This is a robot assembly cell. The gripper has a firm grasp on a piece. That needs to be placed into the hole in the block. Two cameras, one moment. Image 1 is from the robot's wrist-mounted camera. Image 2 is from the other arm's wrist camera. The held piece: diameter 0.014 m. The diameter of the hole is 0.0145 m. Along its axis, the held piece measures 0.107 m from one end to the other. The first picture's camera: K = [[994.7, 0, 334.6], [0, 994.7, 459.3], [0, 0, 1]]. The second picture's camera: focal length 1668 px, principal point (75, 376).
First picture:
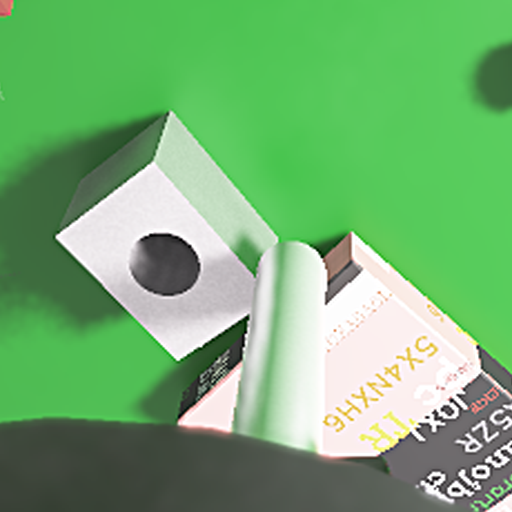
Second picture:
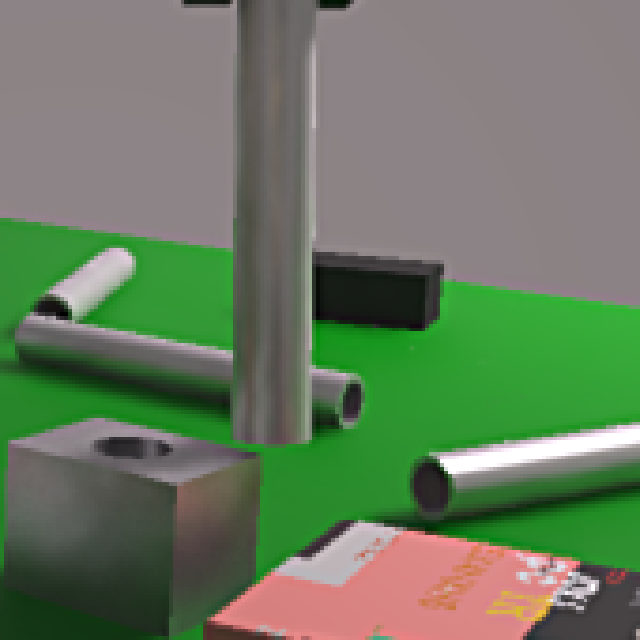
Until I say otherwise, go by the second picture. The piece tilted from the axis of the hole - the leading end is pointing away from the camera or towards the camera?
Towards

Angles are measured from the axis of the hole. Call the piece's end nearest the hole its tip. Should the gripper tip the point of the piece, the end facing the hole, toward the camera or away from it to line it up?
Away from it

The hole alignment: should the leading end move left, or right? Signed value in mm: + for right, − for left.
-24.7

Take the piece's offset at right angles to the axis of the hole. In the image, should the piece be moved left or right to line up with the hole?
Left

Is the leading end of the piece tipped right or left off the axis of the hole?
Right

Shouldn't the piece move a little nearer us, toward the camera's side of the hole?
Yes

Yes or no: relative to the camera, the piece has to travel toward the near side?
Yes
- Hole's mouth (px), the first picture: (164, 264)
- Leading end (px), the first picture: (291, 273)
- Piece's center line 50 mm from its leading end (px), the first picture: (280, 395)
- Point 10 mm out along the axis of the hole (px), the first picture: (158, 289)
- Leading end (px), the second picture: (270, 439)
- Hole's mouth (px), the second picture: (131, 447)
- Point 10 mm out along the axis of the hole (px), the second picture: (134, 392)
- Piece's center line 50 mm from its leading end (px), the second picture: (274, 159)
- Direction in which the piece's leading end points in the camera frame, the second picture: [0.00, 0.99, 0.12]
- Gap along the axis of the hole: 0.9 mm
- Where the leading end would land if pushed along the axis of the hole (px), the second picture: (270, 444)
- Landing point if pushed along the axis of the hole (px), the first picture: (291, 271)

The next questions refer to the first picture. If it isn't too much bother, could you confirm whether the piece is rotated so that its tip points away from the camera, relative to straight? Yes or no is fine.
Yes

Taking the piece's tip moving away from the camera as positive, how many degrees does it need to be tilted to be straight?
-6°
